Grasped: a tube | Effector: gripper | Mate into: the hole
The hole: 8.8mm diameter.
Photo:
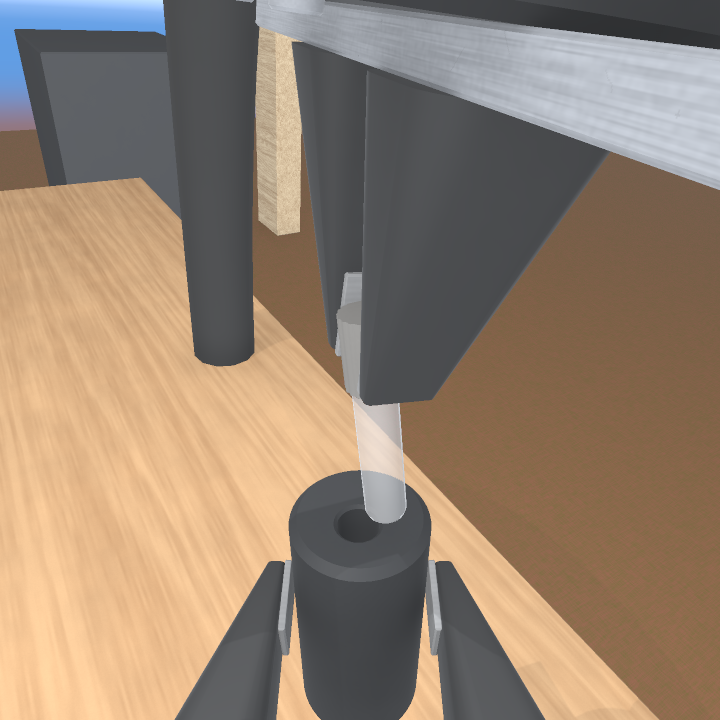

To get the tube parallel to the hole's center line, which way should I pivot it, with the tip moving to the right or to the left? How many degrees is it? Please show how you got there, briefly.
Tip at (386, 509)
20 mm back along its center line: (378, 425)
If it were straight, that would be at (388, 430)
The difference has a component of 10.6 px to the left
At about 5.66 px/mm, that's 10.6 / 5.66 = 1.9 mm
Its rear end leans asin(1.9 / 20) = 5° that way, so its tip points to the right
Answer: 5 deg left
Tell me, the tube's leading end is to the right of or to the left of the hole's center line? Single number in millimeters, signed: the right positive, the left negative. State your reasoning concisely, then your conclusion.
Tip at (386, 509), hole at (358, 523)
Gap along the axis ≈ 6.4 mm
Pushed straight in, it lands at (385, 532)
Its miss has a component of 27.0 px to the right
Scale that way ≈ 4.95 px/mm
Offset = 27.0 / 4.95 = 5.5 mm
Answer: 5.5
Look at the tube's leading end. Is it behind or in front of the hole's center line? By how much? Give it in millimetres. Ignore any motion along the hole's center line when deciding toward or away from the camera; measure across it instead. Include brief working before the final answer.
Tip at (386, 509), hole at (358, 523)
Gap along the axis ≈ 6.4 mm
Pushed straight in, it lands at (385, 532)
Its miss has a component of 8.6 px toward the viewer
Scale that way ≈ 3.89 px/mm
Offset = 8.6 / 3.89 = 2.2 mm
Answer: 2.2 mm in front
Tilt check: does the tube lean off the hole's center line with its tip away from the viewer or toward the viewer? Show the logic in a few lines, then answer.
Tip at (386, 509)
20 mm back along its center line: (378, 425)
If it were straight, that would be at (388, 430)
The difference has a component of 5.2 px away from the viewer
At about 3.64 px/mm, that's 5.2 / 3.64 = 1.4 mm
Its rear end leans asin(1.4 / 20) = 4° that way, so its tip points toward the viewer
Answer: toward
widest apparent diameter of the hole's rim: 43 px
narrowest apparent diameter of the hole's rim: 34 px
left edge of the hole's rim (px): (336, 522)
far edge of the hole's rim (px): (359, 506)
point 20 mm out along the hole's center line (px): (358, 449)
